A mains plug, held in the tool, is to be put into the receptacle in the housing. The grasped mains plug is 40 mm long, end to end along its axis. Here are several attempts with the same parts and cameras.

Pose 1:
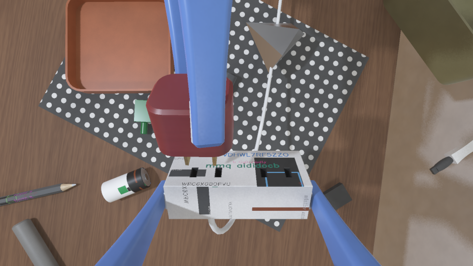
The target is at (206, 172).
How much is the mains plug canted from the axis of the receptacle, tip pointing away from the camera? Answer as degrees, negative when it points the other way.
14
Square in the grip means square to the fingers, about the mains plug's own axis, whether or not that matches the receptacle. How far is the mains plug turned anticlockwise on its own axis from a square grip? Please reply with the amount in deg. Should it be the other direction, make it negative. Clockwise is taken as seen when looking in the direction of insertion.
-21
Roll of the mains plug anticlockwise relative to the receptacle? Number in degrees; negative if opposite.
-1
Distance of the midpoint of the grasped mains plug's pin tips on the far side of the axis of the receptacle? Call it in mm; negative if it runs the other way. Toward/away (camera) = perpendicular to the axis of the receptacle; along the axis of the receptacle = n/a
-8.0
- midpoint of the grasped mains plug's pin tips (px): (201, 160)
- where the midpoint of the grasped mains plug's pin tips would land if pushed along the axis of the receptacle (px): (203, 182)

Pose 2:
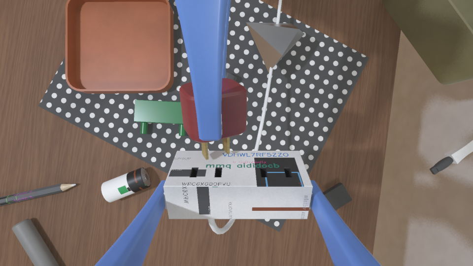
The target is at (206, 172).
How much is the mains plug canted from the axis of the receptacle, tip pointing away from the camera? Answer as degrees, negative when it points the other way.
0
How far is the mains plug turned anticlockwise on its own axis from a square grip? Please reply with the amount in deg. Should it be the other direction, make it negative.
26
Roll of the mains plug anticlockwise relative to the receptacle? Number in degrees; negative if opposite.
26
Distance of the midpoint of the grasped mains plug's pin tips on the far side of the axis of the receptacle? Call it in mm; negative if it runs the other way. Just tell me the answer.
12.8
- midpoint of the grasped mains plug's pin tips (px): (216, 154)
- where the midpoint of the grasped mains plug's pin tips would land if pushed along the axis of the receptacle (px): (216, 157)

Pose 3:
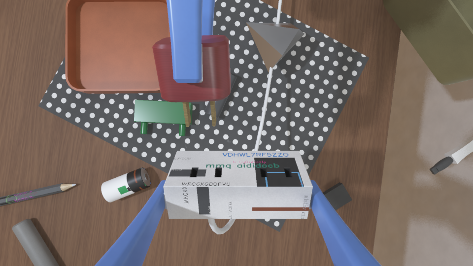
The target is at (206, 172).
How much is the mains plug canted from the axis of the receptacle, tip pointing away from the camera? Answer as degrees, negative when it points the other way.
-1
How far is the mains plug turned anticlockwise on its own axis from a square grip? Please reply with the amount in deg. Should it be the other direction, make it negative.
-1
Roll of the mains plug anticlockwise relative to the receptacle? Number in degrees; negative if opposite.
0
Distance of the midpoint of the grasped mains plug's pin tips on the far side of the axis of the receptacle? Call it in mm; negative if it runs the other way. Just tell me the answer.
4.6
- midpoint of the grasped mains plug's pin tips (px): (201, 124)
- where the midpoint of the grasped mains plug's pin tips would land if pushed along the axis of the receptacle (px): (204, 167)

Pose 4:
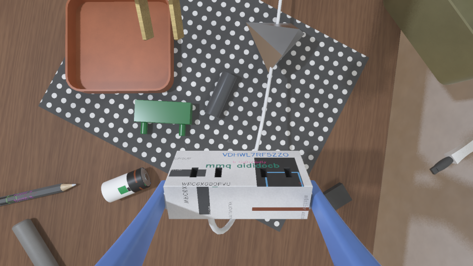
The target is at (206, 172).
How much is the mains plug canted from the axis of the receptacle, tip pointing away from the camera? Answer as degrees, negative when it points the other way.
1
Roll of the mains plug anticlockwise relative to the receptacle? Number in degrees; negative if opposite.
-11
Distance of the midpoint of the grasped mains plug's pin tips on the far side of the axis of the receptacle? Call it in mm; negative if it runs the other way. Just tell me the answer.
-2.2
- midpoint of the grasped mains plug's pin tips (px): (163, 39)
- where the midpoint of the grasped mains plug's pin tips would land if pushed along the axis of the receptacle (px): (181, 177)

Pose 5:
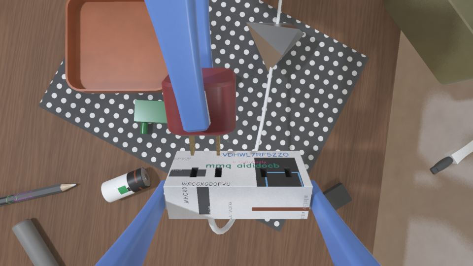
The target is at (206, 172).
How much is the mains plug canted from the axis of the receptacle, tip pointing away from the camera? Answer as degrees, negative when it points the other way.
0
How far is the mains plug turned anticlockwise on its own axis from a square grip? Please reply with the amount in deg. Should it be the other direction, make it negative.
0
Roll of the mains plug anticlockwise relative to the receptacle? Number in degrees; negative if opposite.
0
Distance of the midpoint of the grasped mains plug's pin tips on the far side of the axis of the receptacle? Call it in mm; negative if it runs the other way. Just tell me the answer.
0.1
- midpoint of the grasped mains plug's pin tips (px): (205, 152)
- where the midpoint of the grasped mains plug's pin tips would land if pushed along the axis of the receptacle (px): (207, 172)

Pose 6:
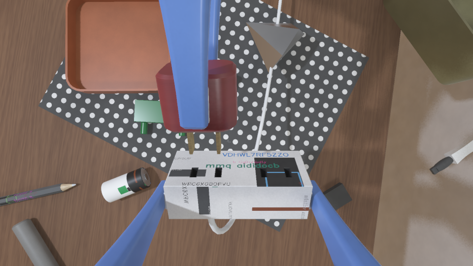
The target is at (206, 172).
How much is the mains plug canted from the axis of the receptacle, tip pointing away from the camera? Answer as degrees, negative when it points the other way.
0
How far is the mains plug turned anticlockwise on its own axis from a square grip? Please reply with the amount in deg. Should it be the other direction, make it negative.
0
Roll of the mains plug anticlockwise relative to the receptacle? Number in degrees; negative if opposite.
-1
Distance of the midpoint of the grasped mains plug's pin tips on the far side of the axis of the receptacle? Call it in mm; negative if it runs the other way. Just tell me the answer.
-6.7
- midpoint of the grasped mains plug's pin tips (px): (205, 151)
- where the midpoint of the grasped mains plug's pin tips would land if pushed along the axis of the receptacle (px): (207, 180)

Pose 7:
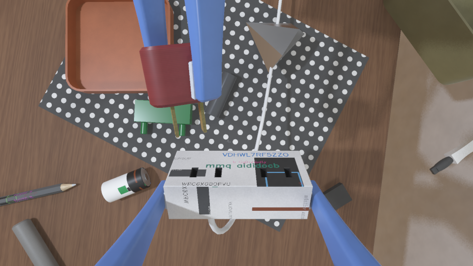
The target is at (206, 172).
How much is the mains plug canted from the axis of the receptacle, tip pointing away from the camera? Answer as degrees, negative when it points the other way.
-11
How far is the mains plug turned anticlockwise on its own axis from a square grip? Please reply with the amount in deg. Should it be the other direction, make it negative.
-22
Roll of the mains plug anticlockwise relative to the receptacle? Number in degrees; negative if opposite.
18
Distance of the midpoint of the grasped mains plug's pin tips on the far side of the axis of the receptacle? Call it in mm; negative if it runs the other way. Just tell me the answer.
-1.6
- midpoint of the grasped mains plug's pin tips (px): (190, 133)
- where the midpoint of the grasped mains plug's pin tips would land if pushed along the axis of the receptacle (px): (195, 175)

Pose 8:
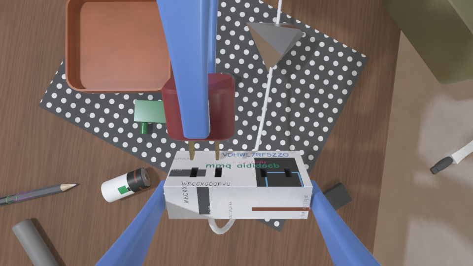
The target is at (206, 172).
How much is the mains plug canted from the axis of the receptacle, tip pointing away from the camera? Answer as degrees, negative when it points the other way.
0
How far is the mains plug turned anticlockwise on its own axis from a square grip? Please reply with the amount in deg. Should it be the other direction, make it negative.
0
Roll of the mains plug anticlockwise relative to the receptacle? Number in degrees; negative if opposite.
0
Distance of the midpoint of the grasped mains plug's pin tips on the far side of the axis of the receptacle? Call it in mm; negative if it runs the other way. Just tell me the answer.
0.0
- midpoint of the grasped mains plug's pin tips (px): (205, 157)
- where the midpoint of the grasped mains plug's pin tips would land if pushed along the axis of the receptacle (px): (206, 172)
